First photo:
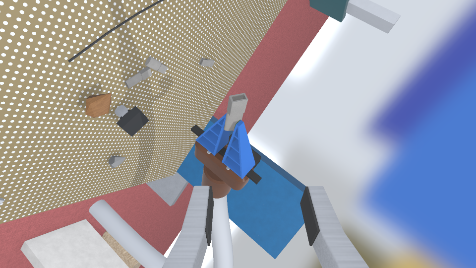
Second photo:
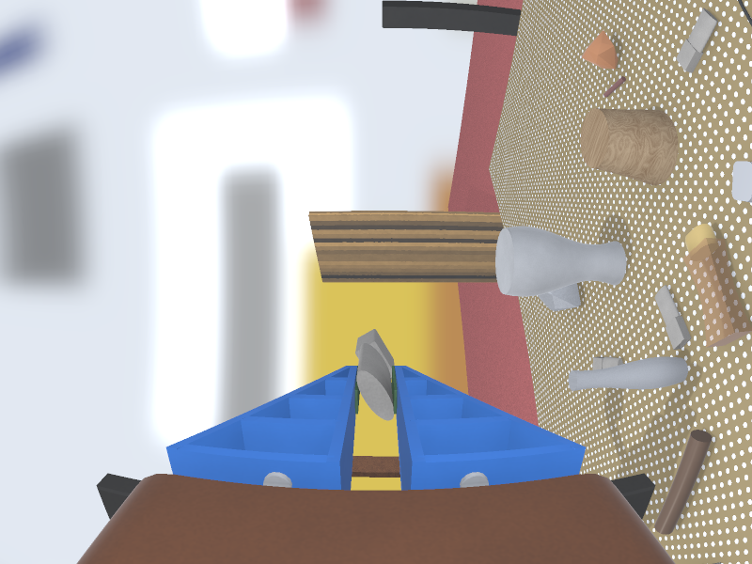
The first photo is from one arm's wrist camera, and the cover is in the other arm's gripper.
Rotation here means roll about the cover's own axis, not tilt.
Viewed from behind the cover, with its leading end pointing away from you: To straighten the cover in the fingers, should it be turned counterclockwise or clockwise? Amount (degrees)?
30° clockwise
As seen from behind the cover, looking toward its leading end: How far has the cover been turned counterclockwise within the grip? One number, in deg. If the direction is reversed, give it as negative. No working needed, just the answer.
+30
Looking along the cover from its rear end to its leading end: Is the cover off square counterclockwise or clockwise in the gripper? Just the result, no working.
Counterclockwise
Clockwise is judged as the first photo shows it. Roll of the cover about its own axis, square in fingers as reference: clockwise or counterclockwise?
Clockwise
